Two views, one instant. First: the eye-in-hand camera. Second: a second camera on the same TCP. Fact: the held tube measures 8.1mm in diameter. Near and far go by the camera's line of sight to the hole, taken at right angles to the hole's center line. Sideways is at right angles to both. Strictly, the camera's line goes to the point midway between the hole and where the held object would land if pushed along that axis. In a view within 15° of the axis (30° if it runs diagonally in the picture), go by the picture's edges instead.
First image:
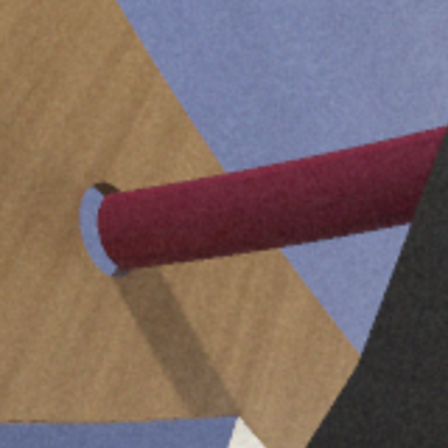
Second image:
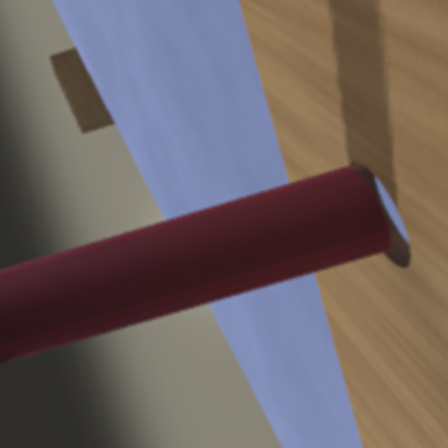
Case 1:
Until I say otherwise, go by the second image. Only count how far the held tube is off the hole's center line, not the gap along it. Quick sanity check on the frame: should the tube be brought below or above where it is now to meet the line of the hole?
Below

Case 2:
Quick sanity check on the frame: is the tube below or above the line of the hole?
Above

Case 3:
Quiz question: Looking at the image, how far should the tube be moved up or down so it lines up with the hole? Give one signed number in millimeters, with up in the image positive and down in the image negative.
-1 mm
